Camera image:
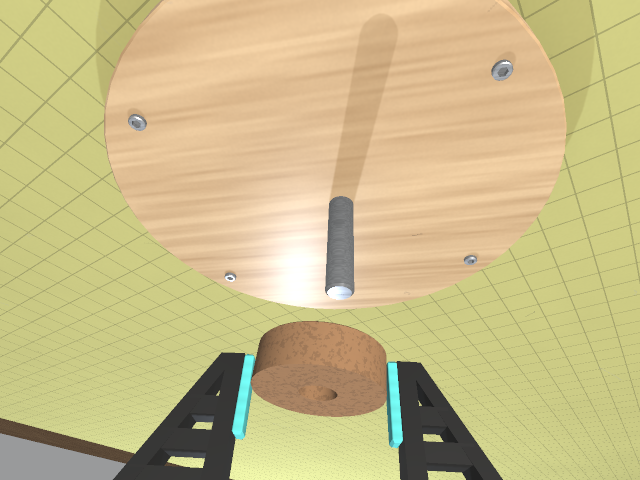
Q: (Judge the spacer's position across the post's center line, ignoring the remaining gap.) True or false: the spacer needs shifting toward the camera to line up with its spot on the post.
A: True
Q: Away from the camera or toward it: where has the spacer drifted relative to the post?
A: Away from it
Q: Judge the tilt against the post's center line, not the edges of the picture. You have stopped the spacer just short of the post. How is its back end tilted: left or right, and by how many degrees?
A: Left, 3°
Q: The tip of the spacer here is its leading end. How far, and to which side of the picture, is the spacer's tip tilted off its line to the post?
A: 3° to the right
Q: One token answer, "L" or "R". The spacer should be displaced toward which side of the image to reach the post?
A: R
